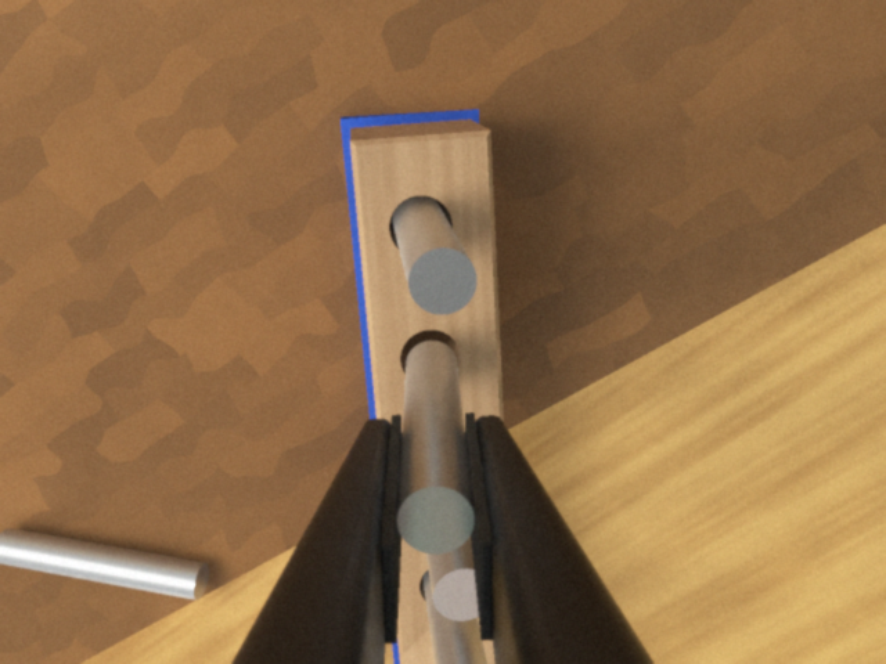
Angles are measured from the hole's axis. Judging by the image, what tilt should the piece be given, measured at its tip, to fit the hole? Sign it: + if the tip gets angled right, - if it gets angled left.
-4°
